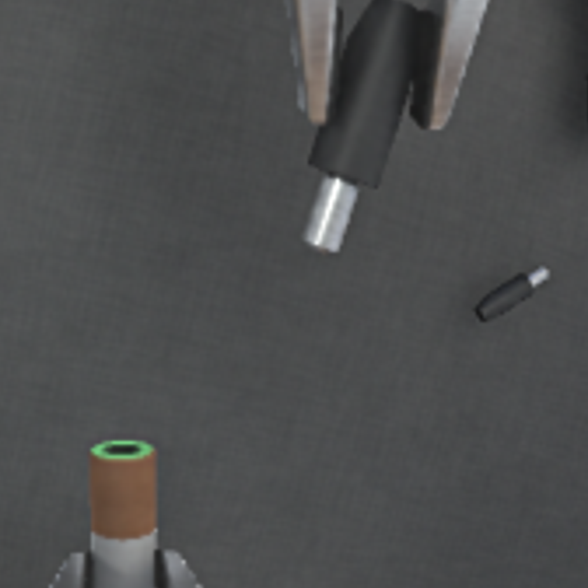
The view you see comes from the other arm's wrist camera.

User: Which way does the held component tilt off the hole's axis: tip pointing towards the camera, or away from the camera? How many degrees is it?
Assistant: Away, 4°
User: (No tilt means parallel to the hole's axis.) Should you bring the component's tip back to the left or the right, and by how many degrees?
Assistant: The right, 18°
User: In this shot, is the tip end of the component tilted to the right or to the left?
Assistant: It's tilted to the left.
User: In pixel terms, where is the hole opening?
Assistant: x=122, y=449
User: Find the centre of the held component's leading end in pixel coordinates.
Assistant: x=317, y=250
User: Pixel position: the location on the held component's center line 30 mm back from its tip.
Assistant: x=383, y=49
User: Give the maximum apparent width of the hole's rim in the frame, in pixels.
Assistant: 41 px
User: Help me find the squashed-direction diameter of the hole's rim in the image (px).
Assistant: 11 px
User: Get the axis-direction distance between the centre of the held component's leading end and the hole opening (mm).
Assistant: 28 mm
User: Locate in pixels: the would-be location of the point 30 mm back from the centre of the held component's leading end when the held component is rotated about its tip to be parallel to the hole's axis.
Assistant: x=315, y=38
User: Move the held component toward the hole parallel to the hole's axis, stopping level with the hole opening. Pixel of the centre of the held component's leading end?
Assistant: x=312, y=446
